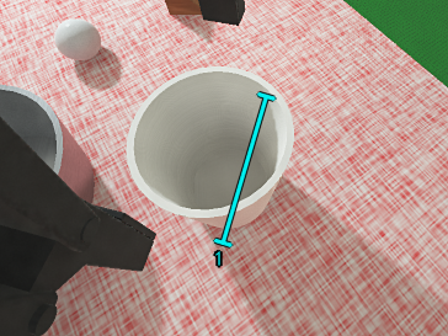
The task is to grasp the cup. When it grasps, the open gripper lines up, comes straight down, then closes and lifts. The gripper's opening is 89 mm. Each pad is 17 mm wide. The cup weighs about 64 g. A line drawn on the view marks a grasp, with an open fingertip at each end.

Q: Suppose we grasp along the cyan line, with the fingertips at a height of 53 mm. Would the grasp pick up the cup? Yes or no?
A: Yes
